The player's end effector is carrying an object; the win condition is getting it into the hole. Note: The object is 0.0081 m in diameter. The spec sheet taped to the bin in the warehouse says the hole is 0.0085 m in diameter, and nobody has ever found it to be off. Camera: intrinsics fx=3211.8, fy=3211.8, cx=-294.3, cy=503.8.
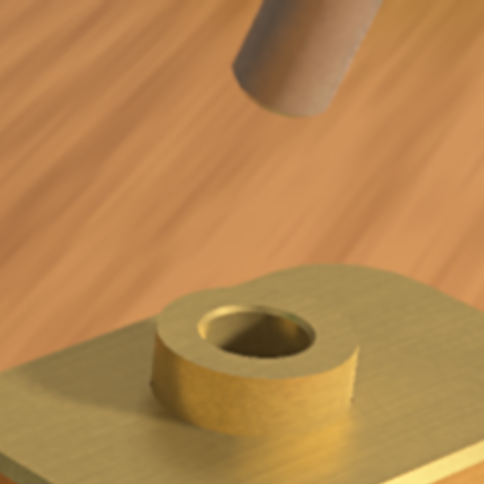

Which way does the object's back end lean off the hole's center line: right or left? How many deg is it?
17° right
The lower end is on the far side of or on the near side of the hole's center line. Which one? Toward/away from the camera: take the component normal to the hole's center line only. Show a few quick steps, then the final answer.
Lower end at (276, 92), hole at (257, 331)
Gap along the axis ≈ 19.9 mm
Pushed straight in, it lands at (250, 320)
Its miss has a component of 9.9 px to the far side
Scale that way ≈ 5.63 px/mm
Offset = 9.9 / 5.63 = 1.8 mm
Answer: Far side
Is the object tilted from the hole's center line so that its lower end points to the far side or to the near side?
Far side
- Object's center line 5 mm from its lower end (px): (302, 40)
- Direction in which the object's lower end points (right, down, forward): [-0.28, 0.72, 0.64]
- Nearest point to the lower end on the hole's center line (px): (283, 102)
